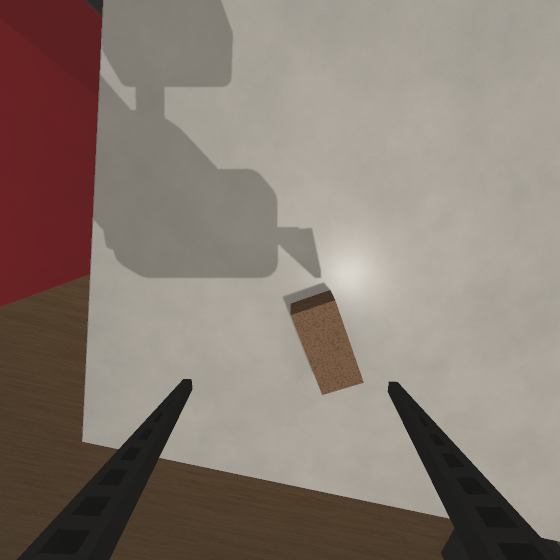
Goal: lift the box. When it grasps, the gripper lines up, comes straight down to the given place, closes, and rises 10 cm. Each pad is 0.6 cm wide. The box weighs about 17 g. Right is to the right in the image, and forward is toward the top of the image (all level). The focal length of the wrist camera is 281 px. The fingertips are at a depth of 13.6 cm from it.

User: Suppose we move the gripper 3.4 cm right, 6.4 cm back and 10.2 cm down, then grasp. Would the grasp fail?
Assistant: Yes.

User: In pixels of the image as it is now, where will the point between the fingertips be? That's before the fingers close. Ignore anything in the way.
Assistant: (327, 375)

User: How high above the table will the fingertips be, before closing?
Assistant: 0.6 cm

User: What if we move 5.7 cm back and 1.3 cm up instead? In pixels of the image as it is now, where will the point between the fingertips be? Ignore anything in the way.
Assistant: (288, 501)

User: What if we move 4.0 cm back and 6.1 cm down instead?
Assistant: (288, 379)
